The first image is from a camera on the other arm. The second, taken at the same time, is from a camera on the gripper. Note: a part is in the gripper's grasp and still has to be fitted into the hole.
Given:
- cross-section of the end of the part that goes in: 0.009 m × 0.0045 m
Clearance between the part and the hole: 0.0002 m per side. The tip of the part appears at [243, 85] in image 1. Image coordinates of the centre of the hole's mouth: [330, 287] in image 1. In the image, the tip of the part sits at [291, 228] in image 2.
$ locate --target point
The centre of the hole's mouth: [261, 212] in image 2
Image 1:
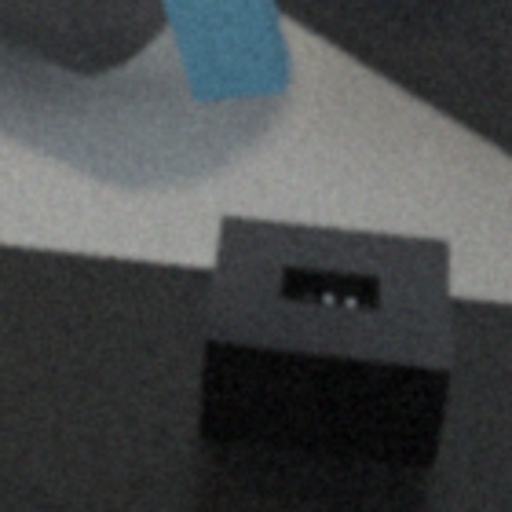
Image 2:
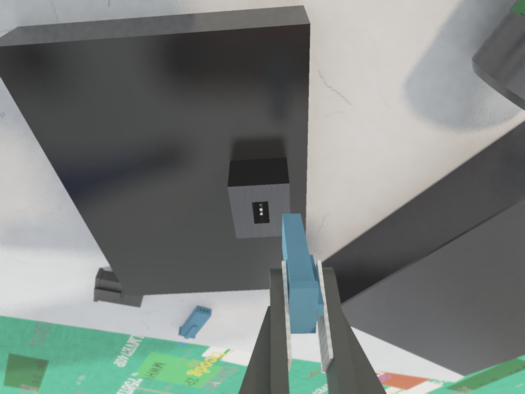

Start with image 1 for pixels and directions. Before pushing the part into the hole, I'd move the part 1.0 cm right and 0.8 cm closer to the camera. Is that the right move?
Not yet. Swing the part's rear end 17.1° right, pivoting on its tip. Twist it 3.3° counterclockwise, as seen from its rear end. Then make that move, and guide it straight in.

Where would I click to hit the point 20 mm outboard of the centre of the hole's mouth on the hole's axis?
[350, 119]

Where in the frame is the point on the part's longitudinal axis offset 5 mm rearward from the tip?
[231, 42]

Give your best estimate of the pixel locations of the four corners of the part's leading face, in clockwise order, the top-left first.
[201, 77], [292, 67], [286, 94], [194, 104]

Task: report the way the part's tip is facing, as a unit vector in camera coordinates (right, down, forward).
[0.28, 0.85, 0.46]

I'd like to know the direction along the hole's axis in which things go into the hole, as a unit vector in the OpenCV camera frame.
[-0.01, 0.85, 0.53]

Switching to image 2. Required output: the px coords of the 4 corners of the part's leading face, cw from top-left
[282, 213], [300, 213], [299, 243], [282, 243]

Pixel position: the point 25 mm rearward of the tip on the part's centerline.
[300, 294]

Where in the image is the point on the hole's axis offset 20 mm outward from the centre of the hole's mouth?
[261, 265]

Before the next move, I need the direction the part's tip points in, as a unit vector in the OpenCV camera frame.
[0.00, -0.42, 0.91]

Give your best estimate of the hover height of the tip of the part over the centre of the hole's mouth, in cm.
1.7 cm

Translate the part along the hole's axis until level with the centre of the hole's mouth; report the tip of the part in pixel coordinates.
[287, 186]

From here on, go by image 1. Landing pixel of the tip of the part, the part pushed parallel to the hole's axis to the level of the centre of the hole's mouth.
[233, 220]

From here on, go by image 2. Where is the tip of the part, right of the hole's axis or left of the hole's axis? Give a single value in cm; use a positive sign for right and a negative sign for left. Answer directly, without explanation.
0.8
